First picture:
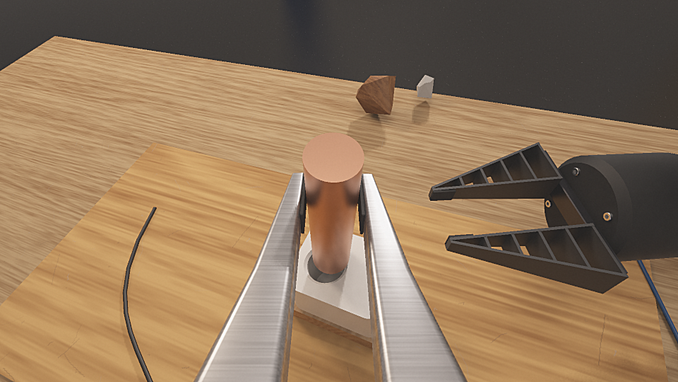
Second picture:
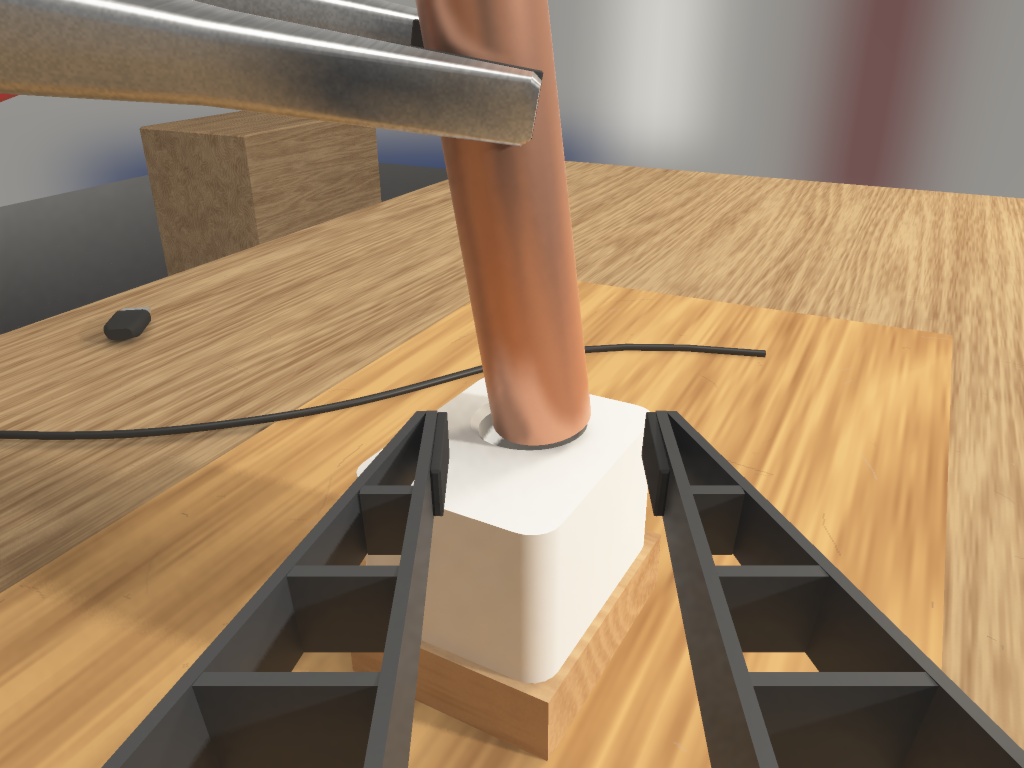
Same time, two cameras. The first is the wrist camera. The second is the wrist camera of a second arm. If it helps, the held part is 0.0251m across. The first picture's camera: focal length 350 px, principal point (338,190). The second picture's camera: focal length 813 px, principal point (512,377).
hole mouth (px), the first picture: (325,263)
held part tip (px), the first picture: (331,255)
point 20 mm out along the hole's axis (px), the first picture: (321,249)
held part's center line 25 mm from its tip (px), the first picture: (331,241)
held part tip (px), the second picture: (541,415)
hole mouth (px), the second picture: (529,420)
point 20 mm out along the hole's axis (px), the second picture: (529,350)
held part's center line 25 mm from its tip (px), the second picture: (529,329)
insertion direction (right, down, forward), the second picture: [0.01, 0.91, 0.42]
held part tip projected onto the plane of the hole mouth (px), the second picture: (541,429)
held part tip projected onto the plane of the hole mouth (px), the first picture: (331,258)
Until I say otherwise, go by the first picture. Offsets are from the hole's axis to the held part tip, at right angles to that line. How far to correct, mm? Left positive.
4.8 mm
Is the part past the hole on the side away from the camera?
Yes
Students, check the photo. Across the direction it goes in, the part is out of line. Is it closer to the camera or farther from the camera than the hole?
Farther
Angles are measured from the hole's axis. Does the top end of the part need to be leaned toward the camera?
No
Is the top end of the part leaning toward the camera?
Yes
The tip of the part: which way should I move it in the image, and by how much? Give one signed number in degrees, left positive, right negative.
-5°
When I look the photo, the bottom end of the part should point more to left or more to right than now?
right
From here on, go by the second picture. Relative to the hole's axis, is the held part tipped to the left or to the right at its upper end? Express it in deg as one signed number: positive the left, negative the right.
7
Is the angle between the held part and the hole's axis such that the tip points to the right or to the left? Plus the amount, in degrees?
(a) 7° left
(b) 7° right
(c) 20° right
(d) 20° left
b
